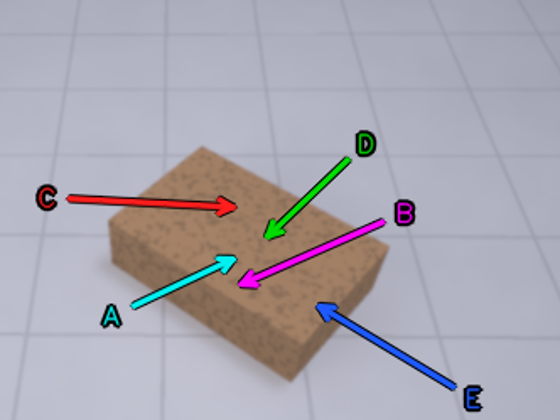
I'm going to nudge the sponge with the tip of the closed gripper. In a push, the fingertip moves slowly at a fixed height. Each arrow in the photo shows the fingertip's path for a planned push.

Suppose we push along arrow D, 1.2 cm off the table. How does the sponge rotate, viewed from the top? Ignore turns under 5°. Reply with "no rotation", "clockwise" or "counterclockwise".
no rotation
